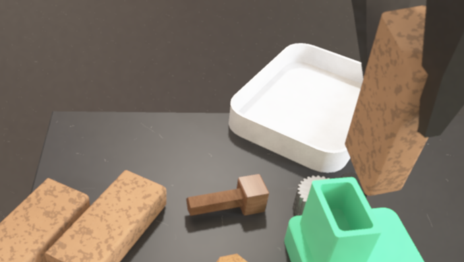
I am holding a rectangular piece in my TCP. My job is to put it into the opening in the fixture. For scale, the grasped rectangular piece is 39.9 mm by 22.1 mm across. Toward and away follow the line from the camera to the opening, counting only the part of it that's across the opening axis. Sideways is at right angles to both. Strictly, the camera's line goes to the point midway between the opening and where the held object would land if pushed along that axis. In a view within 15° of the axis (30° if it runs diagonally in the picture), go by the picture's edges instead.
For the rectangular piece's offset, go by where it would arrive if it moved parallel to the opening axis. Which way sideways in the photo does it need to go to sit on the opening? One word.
left
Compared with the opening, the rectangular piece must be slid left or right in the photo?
Left
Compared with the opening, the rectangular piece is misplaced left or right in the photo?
Right
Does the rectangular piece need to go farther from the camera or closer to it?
Farther from the camera, by 4 mm.
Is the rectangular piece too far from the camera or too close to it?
Too close to the camera, by 4 mm.
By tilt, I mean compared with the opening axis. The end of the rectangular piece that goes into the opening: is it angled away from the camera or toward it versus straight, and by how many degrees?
Away from the camera, 14°
